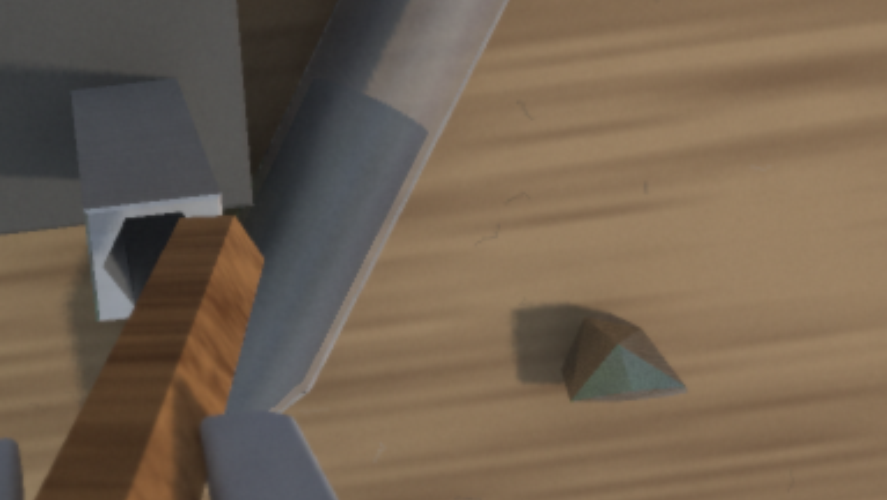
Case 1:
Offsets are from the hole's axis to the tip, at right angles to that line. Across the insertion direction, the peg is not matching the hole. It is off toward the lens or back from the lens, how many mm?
Toward the lens, 2.7 mm.

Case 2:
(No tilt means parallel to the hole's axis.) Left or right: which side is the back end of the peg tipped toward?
Left

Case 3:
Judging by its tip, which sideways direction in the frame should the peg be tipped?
Left

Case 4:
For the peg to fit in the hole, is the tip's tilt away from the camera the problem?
Yes

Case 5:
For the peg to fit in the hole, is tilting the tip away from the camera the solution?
No

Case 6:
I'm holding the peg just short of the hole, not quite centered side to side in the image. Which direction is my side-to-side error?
Rightward.

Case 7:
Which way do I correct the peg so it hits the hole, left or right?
left

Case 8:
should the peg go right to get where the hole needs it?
no
